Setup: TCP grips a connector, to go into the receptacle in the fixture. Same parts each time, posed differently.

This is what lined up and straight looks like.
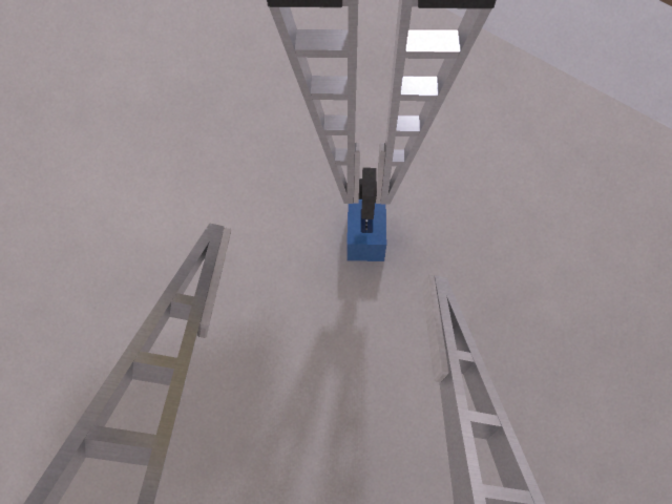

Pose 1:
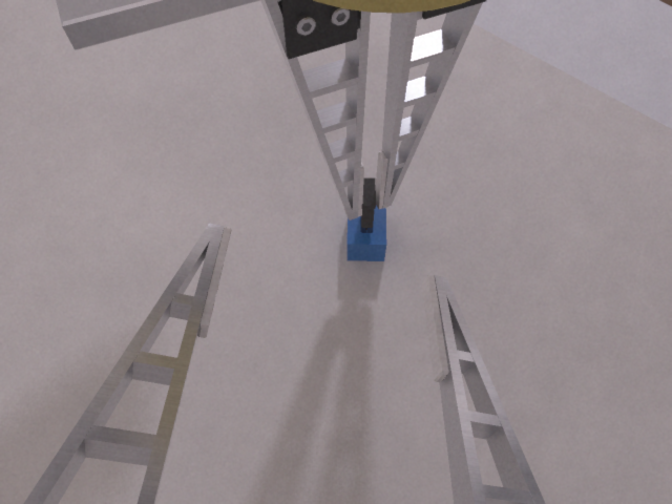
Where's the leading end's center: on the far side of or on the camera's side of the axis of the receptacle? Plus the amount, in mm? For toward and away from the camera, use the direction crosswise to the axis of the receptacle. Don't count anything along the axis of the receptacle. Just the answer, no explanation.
0 mm
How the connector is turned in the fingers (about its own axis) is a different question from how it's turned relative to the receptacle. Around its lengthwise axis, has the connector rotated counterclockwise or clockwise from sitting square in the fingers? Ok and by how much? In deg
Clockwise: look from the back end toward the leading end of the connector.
Clockwise, 24°
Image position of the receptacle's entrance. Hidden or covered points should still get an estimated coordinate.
(366, 220)

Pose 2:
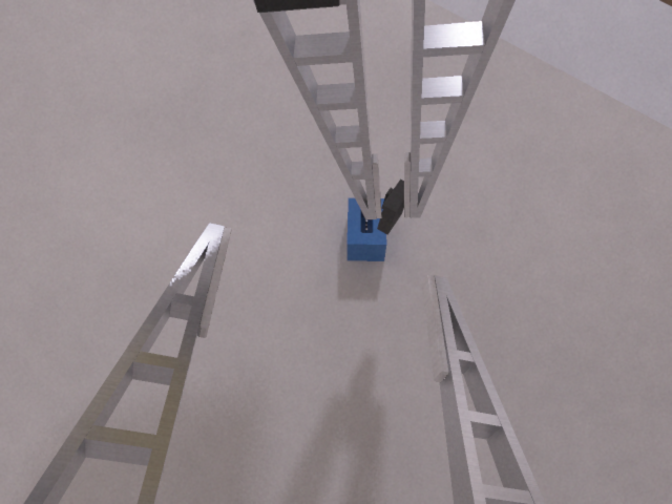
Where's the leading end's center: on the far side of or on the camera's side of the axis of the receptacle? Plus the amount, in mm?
Camera's side, 12 mm
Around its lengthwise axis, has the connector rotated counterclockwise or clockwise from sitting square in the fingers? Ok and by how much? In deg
Clockwise, 30°
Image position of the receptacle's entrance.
(366, 220)

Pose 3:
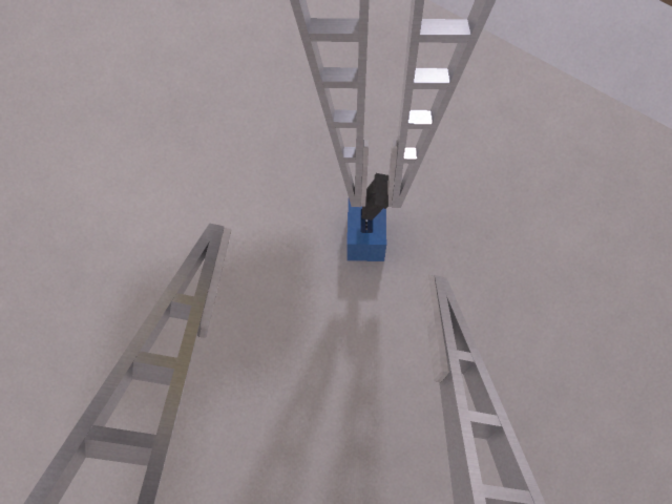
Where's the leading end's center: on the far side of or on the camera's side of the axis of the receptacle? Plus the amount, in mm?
Far side, 2 mm
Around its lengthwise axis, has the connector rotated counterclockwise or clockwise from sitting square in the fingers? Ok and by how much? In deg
Clockwise, 2°
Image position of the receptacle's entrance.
(366, 220)

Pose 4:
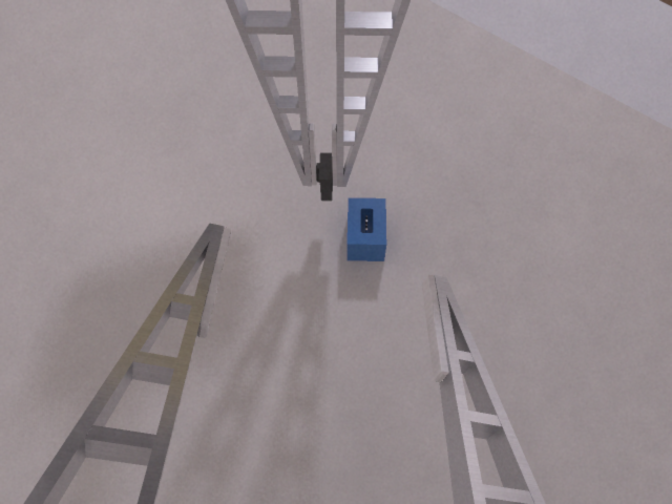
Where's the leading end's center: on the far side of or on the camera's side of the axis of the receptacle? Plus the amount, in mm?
Far side, 13 mm
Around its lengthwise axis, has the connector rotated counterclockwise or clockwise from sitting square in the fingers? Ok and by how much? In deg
0°
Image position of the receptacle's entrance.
(366, 220)

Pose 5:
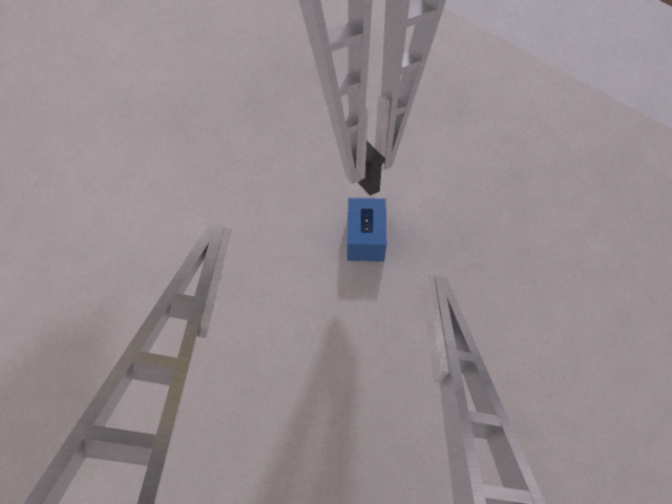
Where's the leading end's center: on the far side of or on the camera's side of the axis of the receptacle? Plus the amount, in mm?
Far side, 2 mm
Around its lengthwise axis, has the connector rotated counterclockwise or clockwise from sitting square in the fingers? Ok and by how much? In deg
0°
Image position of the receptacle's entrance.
(366, 220)
